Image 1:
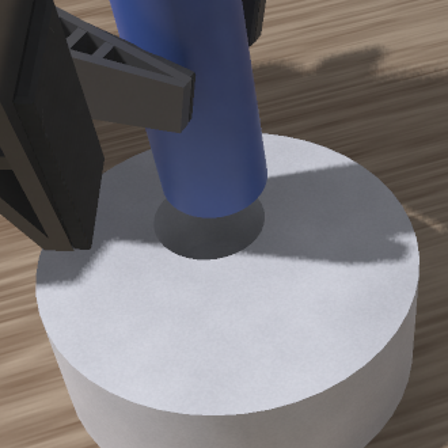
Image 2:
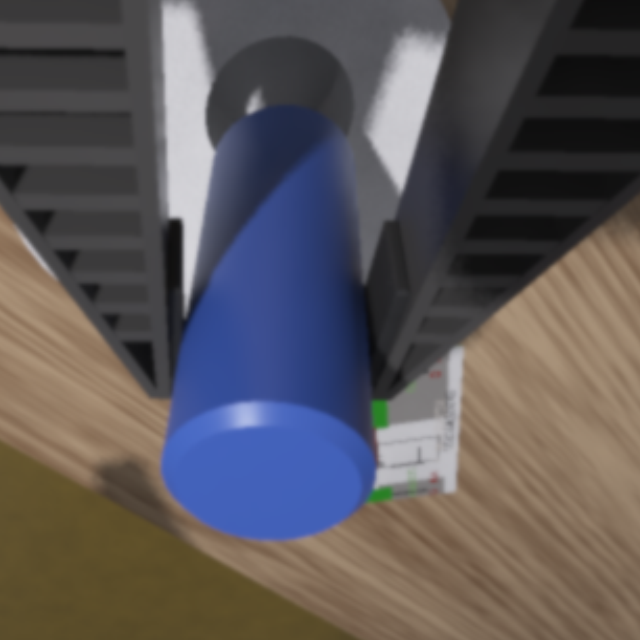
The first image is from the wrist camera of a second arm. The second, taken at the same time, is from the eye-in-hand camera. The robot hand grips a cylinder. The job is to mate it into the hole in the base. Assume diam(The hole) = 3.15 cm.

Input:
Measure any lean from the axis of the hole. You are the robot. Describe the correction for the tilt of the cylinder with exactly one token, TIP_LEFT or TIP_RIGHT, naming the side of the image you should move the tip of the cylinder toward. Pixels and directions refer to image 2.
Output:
TIP_LEFT
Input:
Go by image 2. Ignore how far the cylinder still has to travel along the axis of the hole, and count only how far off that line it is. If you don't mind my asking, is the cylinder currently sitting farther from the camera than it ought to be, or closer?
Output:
farther
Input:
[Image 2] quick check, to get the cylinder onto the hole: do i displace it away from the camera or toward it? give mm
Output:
toward the camera, 3.7 mm
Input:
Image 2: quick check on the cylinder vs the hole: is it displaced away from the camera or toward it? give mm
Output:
away from the camera, 3.7 mm
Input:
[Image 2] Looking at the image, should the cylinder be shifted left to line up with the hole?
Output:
No
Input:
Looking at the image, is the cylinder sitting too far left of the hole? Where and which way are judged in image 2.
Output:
Yes
